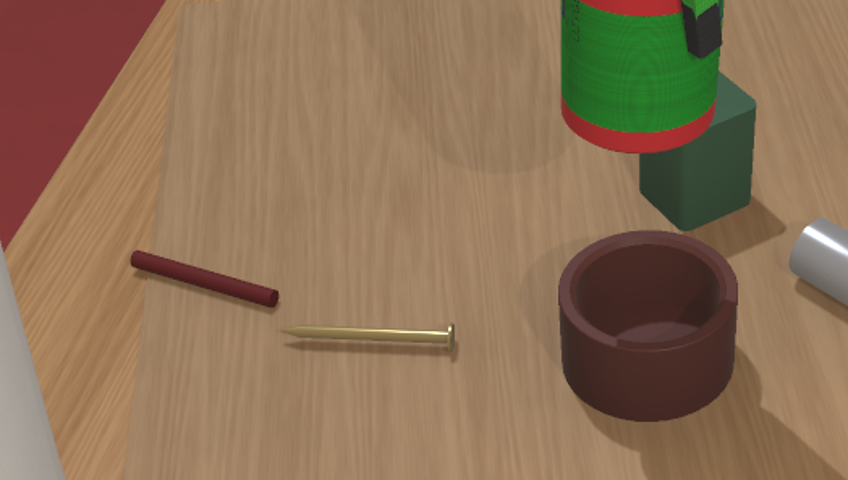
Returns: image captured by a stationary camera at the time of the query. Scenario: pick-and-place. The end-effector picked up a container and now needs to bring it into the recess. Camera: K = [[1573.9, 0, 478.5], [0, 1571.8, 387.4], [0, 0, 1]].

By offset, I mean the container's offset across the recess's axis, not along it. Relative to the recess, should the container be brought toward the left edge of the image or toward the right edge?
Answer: It should be brought toward the right edge.
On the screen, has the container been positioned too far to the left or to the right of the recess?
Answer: It has been positioned too far to the left.
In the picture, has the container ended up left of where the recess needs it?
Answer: Yes
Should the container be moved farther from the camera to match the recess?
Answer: No
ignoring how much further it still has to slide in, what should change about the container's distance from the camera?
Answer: make it closer
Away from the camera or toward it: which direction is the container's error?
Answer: Away from the camera.
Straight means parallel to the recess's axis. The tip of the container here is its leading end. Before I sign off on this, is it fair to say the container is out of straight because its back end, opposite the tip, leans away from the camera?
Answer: Yes
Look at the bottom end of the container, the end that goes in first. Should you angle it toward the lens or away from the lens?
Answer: away
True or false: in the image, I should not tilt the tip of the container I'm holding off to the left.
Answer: True
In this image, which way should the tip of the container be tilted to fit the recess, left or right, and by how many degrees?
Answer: Right, 2 degrees
